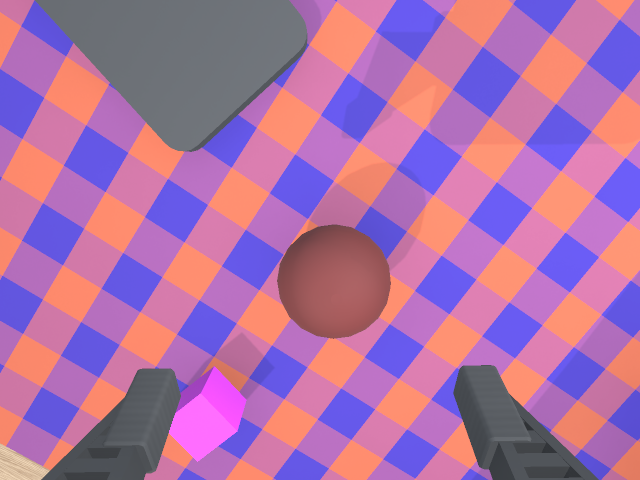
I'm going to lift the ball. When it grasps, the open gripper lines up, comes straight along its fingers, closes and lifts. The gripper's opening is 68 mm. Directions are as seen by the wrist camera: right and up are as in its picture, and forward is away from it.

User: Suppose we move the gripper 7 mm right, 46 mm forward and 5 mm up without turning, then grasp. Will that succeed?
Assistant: No.
